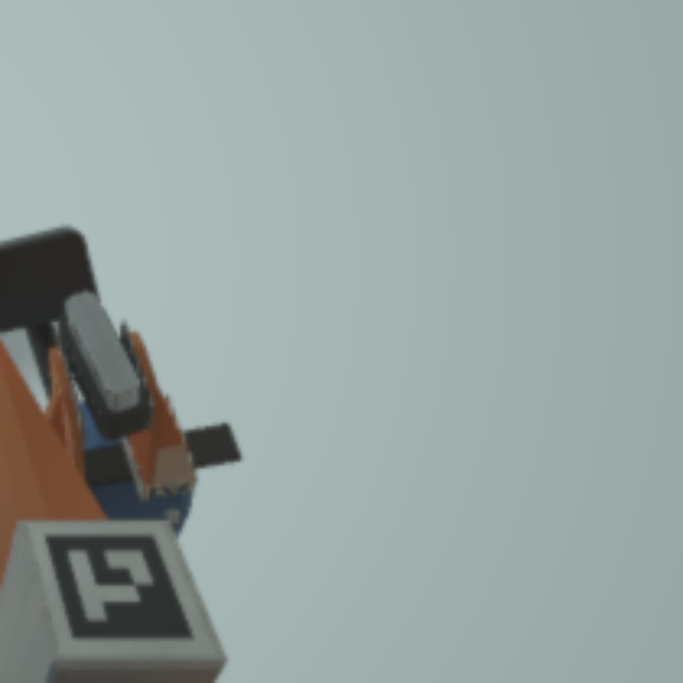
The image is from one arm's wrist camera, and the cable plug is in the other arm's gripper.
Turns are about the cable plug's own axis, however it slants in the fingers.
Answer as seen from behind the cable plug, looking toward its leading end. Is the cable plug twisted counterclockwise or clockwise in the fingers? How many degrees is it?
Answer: 8° clockwise
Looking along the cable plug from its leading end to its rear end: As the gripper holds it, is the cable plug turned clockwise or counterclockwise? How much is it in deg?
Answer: 8° counterclockwise
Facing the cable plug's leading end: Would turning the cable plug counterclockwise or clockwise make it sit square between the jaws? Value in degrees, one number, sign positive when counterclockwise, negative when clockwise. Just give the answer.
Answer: -8
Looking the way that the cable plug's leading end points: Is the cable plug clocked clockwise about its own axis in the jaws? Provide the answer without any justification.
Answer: Yes
